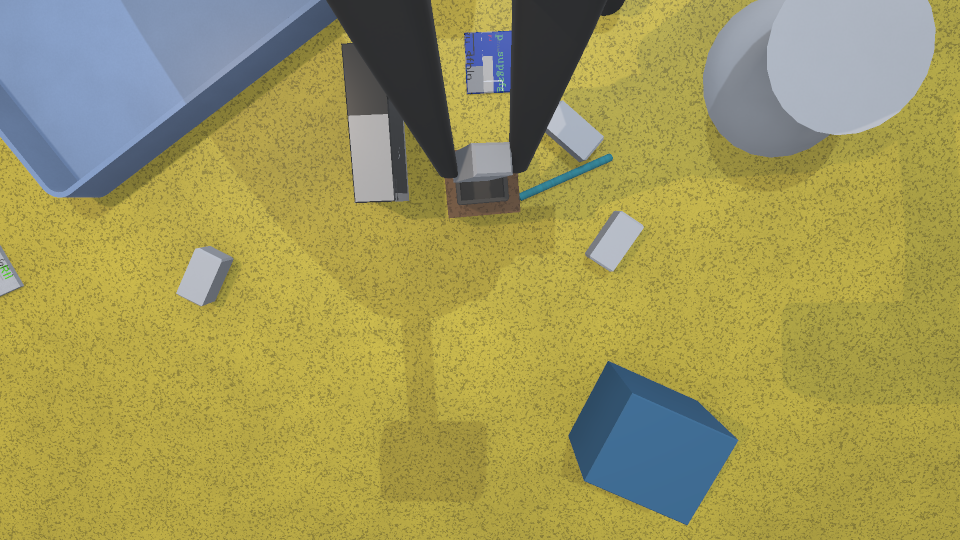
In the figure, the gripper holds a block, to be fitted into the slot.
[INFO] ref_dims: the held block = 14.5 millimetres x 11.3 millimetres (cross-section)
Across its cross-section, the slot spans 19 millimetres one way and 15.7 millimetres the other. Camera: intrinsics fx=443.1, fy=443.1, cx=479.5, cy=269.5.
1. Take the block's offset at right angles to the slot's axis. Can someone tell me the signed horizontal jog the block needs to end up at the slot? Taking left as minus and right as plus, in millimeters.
+4.8 mm
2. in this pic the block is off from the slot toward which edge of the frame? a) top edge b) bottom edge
a
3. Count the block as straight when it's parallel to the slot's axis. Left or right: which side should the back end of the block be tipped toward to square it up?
Left
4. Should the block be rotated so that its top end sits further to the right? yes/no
no
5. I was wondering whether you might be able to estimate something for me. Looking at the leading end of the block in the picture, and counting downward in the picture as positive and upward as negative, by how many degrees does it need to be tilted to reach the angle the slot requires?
-2°
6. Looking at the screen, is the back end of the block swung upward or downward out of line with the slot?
upward
